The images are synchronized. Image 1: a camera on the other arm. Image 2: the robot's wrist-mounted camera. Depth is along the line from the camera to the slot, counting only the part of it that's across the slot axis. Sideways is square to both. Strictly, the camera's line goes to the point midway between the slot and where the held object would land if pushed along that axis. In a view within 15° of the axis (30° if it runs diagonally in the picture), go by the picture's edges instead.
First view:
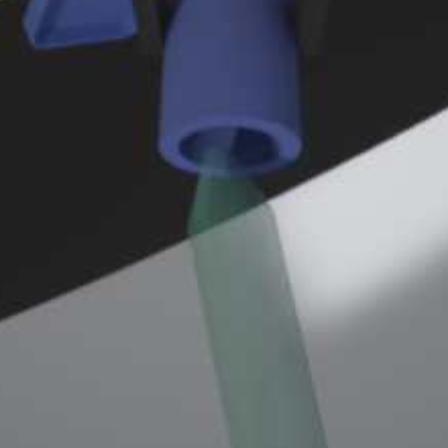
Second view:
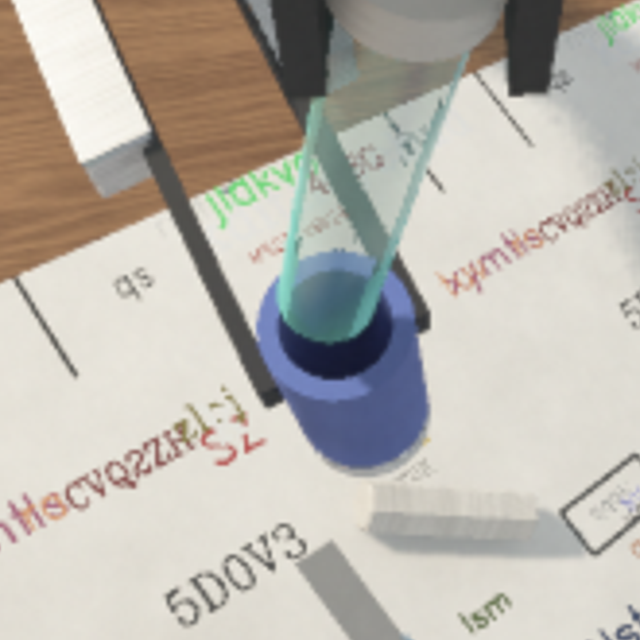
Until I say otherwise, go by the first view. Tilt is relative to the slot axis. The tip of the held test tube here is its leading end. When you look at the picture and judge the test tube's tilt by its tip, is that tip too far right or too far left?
The tip is too far left.

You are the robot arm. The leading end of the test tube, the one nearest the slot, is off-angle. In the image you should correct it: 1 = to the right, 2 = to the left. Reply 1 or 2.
1

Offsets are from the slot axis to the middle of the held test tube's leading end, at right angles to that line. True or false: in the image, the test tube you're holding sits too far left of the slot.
True

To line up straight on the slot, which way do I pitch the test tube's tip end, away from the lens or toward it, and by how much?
Away from the lens, 4°

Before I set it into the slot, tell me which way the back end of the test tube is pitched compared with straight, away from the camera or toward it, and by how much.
Away from the camera by 4°
